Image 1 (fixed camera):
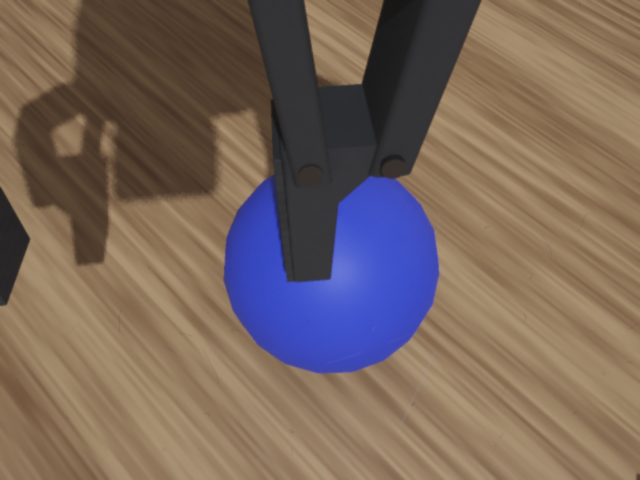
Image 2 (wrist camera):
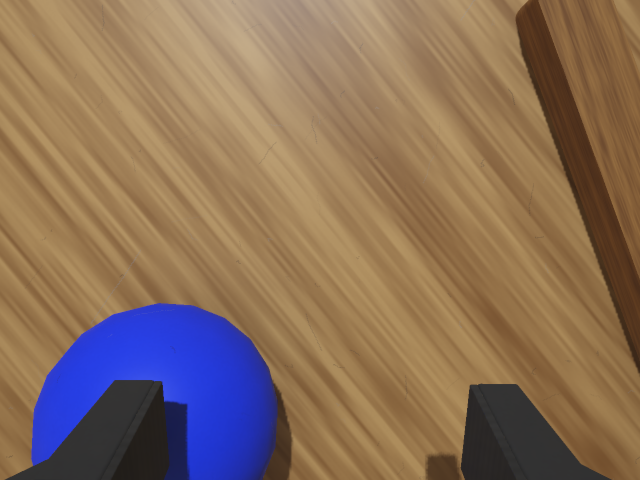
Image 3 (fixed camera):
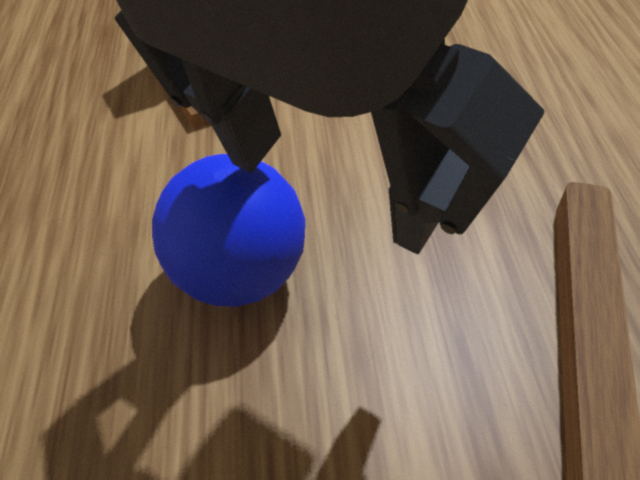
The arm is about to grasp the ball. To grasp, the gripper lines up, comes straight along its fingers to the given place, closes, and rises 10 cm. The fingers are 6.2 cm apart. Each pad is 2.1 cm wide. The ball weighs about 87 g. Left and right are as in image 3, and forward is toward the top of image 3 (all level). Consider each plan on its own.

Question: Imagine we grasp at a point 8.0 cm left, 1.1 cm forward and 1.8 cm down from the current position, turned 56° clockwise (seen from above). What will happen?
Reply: The fingers miss it, and close on air.

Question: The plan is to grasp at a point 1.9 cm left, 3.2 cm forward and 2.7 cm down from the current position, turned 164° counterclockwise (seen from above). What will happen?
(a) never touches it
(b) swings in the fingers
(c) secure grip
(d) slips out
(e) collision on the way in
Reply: d

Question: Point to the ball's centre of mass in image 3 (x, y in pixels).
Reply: (230, 230)
